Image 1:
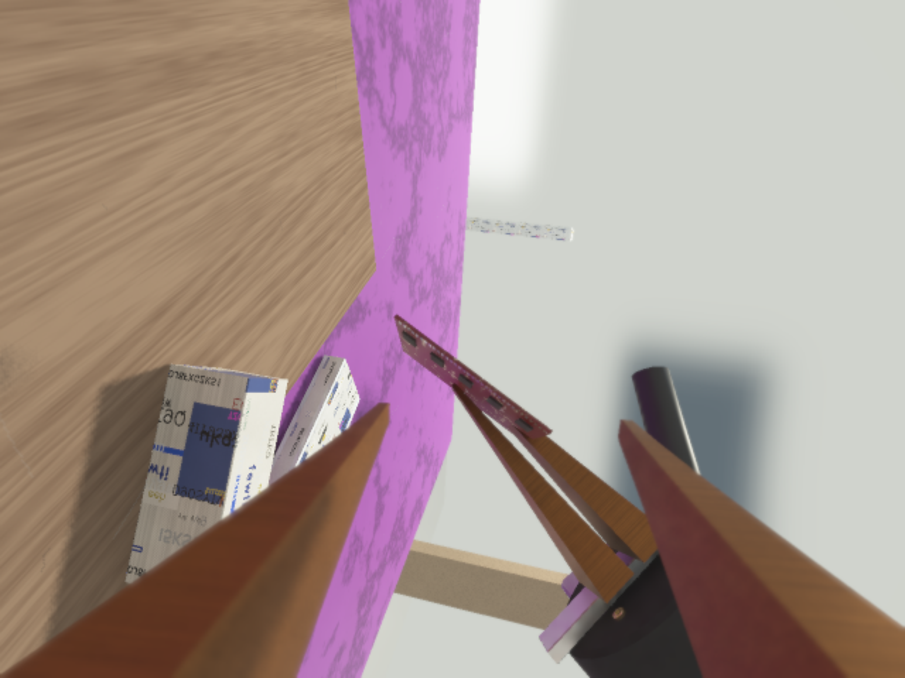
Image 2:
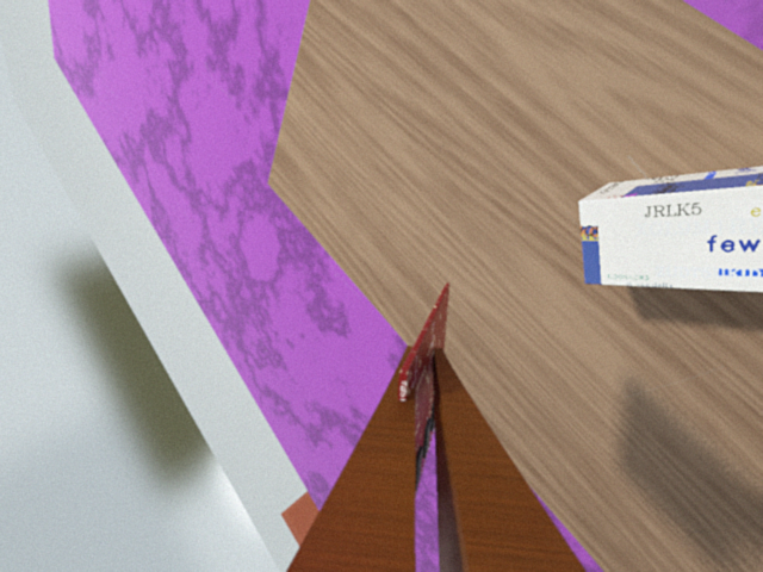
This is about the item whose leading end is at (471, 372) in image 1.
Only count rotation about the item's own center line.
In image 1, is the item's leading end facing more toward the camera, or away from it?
Toward
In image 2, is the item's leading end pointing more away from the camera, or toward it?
Away
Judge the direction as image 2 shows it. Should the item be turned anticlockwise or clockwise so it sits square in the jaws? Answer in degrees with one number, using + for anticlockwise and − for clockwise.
11
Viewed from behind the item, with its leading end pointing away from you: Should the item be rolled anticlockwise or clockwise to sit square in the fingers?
Anticlockwise
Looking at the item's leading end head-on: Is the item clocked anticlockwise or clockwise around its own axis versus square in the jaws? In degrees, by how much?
Anticlockwise, 11 deg
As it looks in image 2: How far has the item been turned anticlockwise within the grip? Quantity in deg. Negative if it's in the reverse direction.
-11
